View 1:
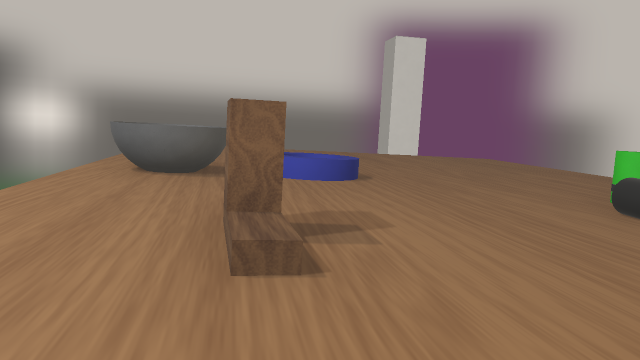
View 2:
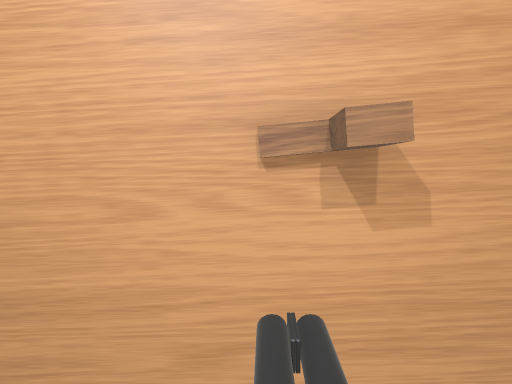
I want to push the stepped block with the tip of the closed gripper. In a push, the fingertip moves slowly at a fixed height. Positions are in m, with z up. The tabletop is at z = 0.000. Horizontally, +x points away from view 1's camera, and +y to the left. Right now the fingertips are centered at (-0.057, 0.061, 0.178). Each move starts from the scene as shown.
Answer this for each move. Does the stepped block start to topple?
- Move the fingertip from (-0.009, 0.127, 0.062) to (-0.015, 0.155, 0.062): Yes
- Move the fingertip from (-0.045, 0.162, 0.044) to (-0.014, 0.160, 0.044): No
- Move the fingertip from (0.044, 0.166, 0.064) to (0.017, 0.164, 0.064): No
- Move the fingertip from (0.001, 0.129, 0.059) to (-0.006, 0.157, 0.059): Yes
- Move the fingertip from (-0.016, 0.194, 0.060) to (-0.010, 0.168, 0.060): Yes
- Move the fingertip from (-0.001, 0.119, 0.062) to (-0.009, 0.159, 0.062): Yes
